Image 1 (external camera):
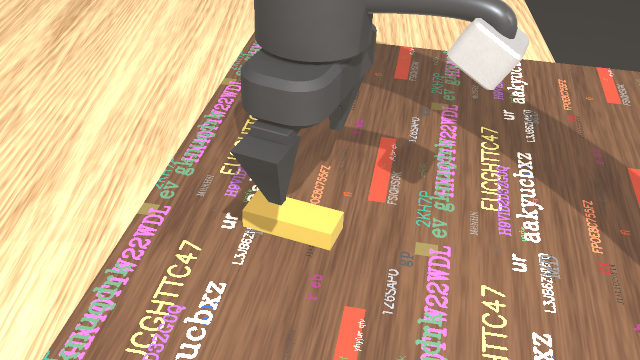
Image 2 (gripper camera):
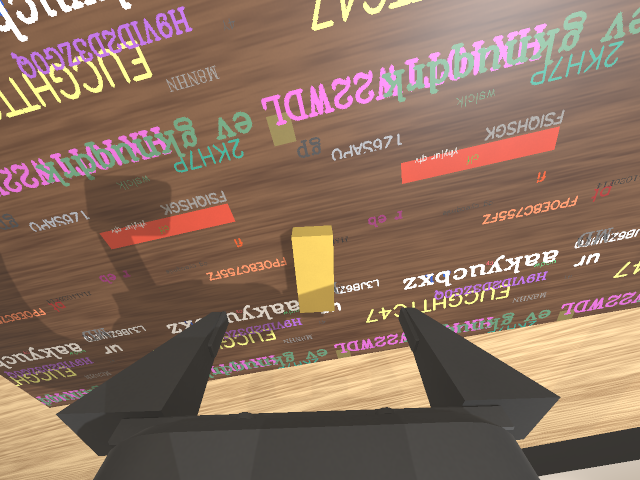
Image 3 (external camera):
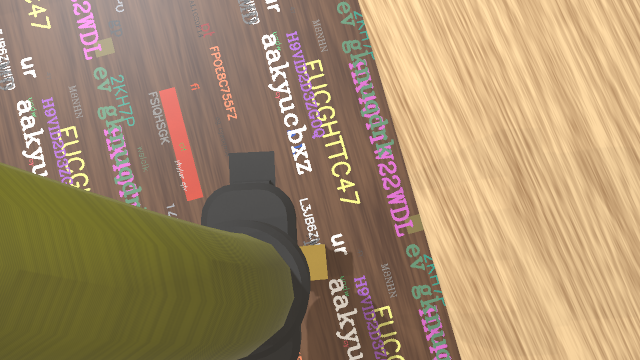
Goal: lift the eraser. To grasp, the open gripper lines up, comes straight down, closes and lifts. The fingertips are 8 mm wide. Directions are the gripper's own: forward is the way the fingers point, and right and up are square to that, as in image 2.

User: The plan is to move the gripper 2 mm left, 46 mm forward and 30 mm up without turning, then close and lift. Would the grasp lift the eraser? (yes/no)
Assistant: no

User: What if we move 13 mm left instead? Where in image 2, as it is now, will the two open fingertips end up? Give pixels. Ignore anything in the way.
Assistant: (199, 317) and (372, 313)

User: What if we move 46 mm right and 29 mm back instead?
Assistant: (333, 376) and (550, 370)

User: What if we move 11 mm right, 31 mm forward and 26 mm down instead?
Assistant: (268, 308) and (393, 305)

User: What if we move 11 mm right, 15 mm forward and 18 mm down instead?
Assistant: (261, 318) and (404, 315)

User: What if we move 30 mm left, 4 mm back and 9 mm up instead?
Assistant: (148, 310) and (337, 305)

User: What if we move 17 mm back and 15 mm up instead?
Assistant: (206, 321) and (419, 316)

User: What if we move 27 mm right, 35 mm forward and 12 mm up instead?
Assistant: (291, 253) and (429, 251)
